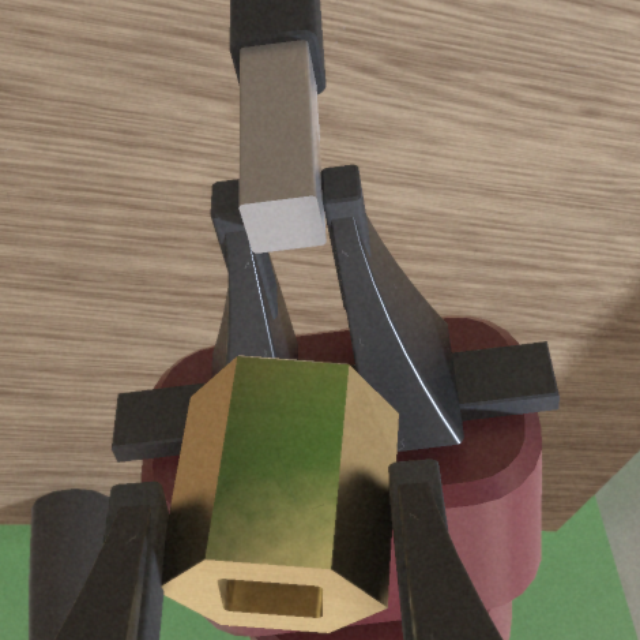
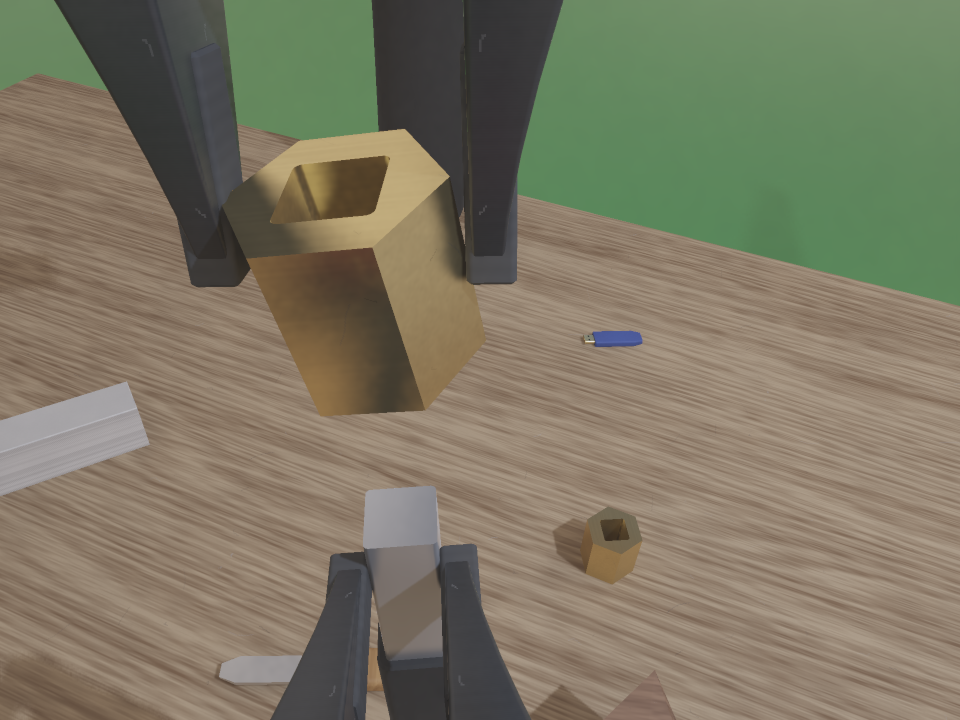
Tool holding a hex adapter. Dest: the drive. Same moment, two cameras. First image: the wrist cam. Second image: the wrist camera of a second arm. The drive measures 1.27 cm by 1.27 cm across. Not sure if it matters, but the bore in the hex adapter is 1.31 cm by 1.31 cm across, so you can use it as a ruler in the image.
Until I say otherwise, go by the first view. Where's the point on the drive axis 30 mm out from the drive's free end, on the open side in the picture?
[288, 379]
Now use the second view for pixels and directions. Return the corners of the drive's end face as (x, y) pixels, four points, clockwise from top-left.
[365, 490], [435, 485], [437, 543], [362, 549]
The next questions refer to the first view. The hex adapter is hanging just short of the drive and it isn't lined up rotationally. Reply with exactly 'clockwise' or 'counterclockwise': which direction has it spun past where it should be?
clockwise
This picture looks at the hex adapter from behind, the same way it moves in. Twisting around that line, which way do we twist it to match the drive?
Counterclockwise.
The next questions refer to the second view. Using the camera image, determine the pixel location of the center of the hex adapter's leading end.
[387, 348]
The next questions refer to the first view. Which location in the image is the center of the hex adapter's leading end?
[295, 403]
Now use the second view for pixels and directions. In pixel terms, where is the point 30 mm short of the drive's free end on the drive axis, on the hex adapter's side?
[382, 393]
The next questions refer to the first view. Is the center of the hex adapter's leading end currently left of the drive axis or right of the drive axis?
right
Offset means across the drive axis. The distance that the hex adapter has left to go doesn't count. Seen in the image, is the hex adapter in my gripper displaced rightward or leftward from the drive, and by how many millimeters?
Rightward, 1 mm
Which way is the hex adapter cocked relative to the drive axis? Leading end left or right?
right
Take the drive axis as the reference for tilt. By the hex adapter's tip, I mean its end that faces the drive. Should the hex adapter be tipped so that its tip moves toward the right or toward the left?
Its tip should move toward the left.
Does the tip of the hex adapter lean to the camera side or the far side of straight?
It leans to the camera side, by 4°.
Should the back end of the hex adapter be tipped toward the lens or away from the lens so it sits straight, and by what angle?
Toward the lens, 4°
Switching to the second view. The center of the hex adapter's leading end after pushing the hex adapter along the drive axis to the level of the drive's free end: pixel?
[408, 501]
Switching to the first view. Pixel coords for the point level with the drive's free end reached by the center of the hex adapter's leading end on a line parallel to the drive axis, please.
[288, 212]
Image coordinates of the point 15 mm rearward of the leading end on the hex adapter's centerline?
[283, 503]
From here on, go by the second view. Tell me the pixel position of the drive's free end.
[400, 516]
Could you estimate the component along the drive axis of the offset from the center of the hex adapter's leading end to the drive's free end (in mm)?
36
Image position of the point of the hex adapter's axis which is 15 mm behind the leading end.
[360, 269]
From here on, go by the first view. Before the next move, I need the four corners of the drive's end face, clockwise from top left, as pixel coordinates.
[238, 205], [316, 195], [326, 244], [253, 253]
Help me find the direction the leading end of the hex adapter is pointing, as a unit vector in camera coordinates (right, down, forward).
[0.06, -0.81, 0.58]
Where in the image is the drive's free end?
[283, 225]
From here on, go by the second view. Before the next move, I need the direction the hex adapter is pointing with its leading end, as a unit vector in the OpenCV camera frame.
[0.16, 0.70, 0.70]
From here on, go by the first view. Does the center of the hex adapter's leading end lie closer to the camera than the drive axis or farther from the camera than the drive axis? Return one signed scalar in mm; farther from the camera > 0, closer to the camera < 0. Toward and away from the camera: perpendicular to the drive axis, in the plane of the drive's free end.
-3
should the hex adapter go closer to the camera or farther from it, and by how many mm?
farther from the camera, 3 mm
